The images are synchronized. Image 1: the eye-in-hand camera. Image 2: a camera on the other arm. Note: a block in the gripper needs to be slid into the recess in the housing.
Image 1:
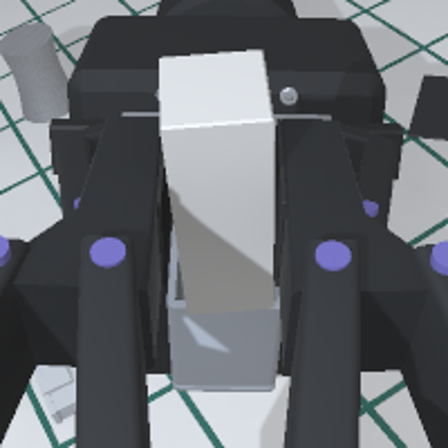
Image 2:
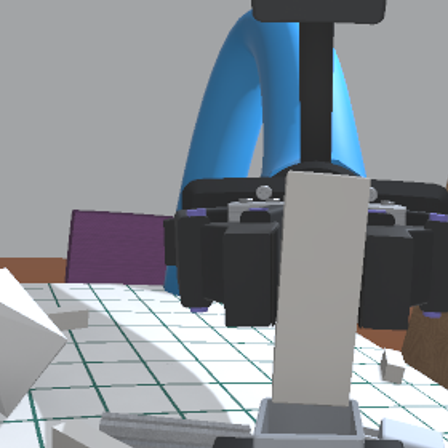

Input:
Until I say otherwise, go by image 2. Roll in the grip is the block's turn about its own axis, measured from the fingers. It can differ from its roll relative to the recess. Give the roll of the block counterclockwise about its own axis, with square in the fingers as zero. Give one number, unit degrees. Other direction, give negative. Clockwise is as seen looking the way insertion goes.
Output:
4

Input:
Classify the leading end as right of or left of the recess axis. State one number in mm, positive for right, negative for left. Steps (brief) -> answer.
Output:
Leading end at [308, 394], recess at [309, 415]
Gap along the axis ≈ 2.6 mm
Pushed straight in, it lands at [307, 405]
Its miss has a component of 1.6 px left
Scale that way ≈ 4.82 px/mm
Offset = 1.6 / 4.82 = 0.3 mm
Answer: -0.3

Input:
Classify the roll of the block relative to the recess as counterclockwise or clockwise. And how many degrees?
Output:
counterclockwise, 4°

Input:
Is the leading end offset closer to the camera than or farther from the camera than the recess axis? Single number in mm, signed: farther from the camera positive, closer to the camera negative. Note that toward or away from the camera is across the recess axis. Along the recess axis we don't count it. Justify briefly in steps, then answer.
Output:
Image 2: leading end at [308, 394], recess at [309, 415]
Image 1: leading end at [228, 277], recess at [226, 262]
Let g be the gap along the axis, d the offset away from image 2's camera, and s the offset to the right in image 2
s ≈ -0.3 mm
In image 2 it looks 4.5 mm out along the axis: 0.93 g + 0.38 d = 4.5
In image 1 it looks -2.7 mm out along the axis: 0.65 g - 0.76 d - 0.01 s = -2.7
Solving: g = 2.5 mm, d = 5.7 mm
Answer: 5.7

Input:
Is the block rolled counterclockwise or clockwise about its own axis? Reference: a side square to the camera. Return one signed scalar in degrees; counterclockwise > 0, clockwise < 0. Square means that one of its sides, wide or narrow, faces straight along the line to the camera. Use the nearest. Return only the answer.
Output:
5

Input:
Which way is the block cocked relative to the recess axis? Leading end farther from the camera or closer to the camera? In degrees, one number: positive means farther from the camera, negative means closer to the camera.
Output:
-3

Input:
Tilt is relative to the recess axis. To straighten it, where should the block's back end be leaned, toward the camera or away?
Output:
It should be leaned toward the camera.

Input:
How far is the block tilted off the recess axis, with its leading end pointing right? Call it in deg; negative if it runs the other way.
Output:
-3

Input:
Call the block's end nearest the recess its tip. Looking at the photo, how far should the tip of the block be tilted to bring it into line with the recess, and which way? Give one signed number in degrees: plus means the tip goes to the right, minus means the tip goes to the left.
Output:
3°
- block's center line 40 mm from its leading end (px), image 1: [215, 113]
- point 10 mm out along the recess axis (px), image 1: [227, 225]
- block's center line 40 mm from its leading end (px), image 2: [323, 201]
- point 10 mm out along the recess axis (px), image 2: [310, 369]
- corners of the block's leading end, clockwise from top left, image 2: [271, 382], [339, 386], [348, 407], [272, 403]
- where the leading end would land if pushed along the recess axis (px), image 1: [228, 286]

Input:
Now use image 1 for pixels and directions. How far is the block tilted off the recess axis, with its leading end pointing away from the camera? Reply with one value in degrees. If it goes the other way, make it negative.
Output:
4

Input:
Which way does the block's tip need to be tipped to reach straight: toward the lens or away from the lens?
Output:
Toward the lens, by 4°.
